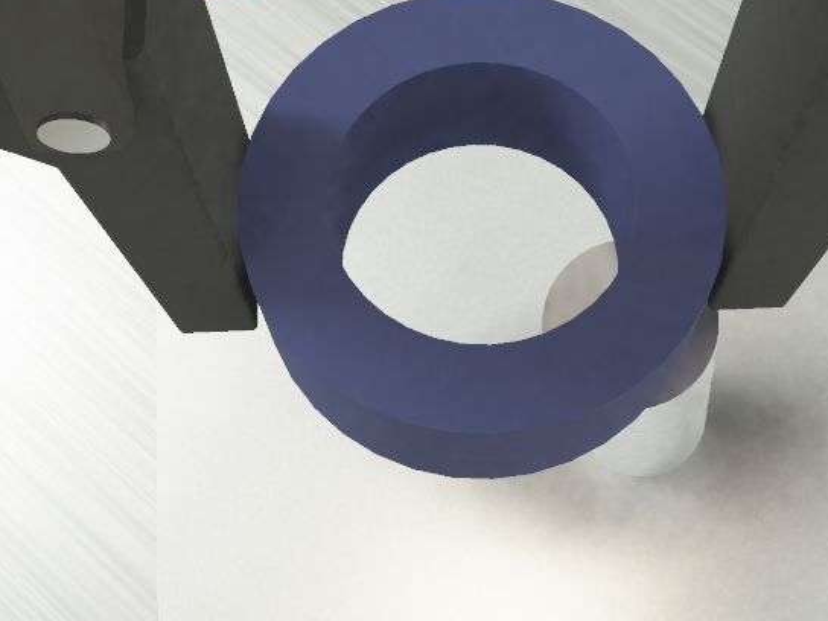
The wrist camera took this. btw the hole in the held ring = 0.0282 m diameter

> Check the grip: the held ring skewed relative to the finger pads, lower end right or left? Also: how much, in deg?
0°

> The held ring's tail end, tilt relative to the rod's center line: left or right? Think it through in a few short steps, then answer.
Lower end at (480, 267)
10 mm back along its center line: (481, 226)
If it were straight, that would be at (465, 239)
The difference has a component of 19.0 px right
At about 10.57 px/mm, that's 19.0 / 10.57 = 1.8 mm
Its tail end leans asin(1.8 / 10) = 10° that way, so its lower end points left
So: Right

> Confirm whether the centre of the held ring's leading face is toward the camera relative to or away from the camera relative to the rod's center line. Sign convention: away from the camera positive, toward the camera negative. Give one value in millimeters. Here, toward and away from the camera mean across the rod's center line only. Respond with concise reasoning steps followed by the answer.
Lower end at (480, 267), rod at (629, 323)
Gap along the axis ≈ 4.3 mm
Pushed straight on, it lands at (485, 279)
Its miss has a component of 87.8 px away from the camera
Scale that way ≈ 9.31 px/mm
Offset = 87.8 / 9.31 = 9.4 mm
So: +9.4

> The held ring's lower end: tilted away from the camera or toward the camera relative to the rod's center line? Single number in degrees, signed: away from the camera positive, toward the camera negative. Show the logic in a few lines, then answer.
Lower end at (480, 267)
10 mm back along its center line: (481, 226)
If it were straight, that would be at (465, 239)
The difference has a component of 7.1 px away from the camera
At about 10.01 px/mm, that's 7.1 / 10.01 = 0.7 mm
Its tail end leans asin(0.7 / 10) = 4° that way, so its lower end points toward the camera
So: -4
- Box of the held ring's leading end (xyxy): [265, 79, 696, 478]
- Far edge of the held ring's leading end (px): (419, 86)
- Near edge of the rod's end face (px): (658, 405)
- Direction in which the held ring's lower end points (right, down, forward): [0.00, 0.34, 0.94]
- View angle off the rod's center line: 14°
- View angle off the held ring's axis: 23°
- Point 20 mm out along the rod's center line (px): (622, 270)
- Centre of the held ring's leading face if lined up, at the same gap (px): (628, 312)
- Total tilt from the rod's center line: 11°
